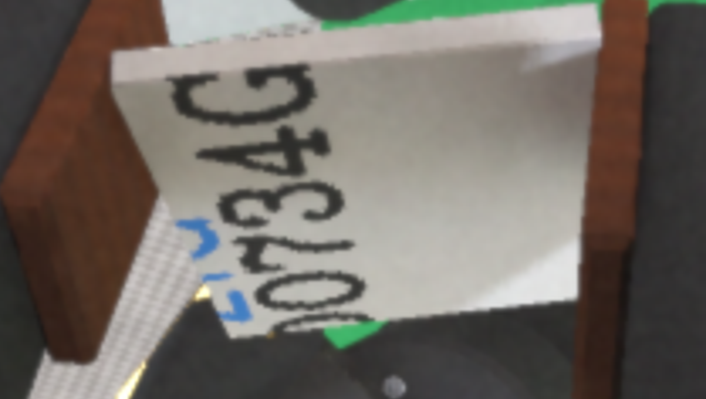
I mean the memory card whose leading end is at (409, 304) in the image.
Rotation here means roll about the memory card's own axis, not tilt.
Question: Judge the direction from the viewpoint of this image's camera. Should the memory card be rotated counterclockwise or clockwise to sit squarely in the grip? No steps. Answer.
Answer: Clockwise
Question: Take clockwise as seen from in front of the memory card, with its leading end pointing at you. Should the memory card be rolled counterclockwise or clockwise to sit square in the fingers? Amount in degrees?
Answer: 11.9° counterclockwise
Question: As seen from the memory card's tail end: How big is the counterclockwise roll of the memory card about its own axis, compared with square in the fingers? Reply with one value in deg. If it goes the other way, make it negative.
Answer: 11.9
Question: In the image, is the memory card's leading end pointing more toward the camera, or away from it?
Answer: Away
